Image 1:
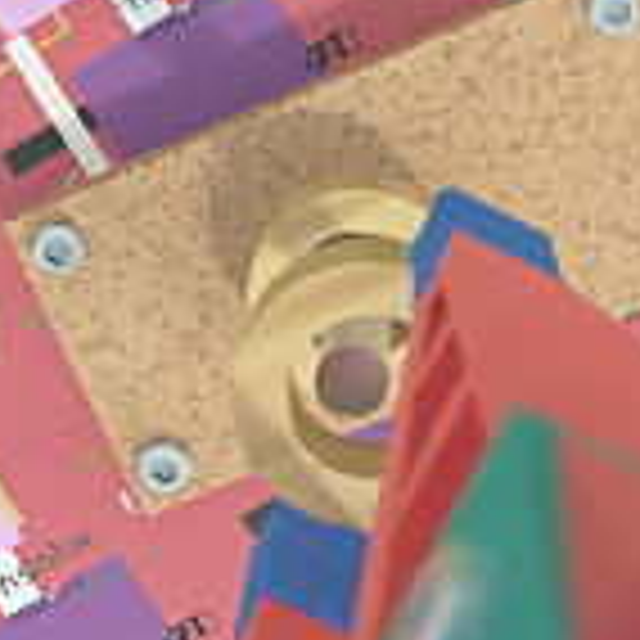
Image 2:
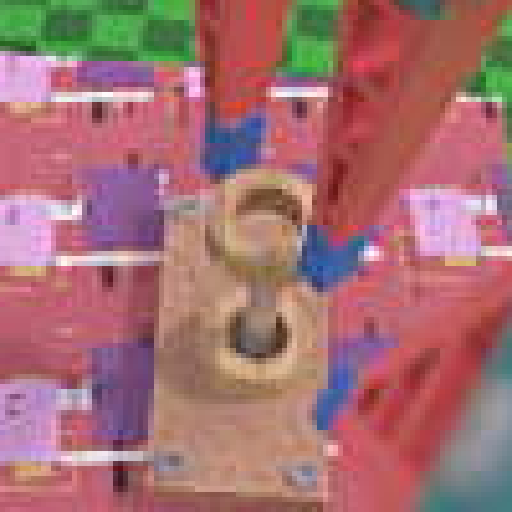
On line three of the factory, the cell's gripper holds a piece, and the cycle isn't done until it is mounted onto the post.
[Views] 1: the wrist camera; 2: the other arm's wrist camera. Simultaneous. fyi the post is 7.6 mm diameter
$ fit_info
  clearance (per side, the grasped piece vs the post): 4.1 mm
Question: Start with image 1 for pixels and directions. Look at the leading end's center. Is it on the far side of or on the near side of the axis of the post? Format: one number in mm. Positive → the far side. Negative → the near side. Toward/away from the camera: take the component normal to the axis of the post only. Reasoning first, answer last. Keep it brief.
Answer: Image 1: leading end at (373, 365), post at (351, 382)
Image 2: leading end at (263, 239), post at (271, 264)
Let g be the gap along the axis, d the offset away from image 1's camera, and s the offset to the right in image 1
s ≈ 2.0 mm
In image 1 it looks -1.8 mm out along the axis: 0.35 g + 0.94 d - 0.02 s = -1.8
In image 2 it looks 4.9 mm out along the axis: 0.59 g - 0.26 d + 0.76 s = 4.9
Solving: g = 4.2 mm, d = -3.4 mm
=> -3.4
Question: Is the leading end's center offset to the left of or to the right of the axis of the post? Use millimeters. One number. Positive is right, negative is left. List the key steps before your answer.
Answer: Leading end at (373, 365), post at (351, 382)
Gap along the axis ≈ 4.2 mm
Pushed straight on, it lands at (373, 350)
Its miss has a component of 20.0 px right
Scale that way ≈ 9.93 px/mm
Offset = 20.0 / 9.93 = 2.0 mm
=> 2.0
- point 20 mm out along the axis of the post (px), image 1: (345, 462)
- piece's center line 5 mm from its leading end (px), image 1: (372, 383)
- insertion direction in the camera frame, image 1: [0.00, -0.16, 0.99]
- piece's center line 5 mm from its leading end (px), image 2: (266, 225)
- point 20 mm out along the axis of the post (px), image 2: (282, 208)
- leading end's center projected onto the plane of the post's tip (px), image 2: (261, 251)
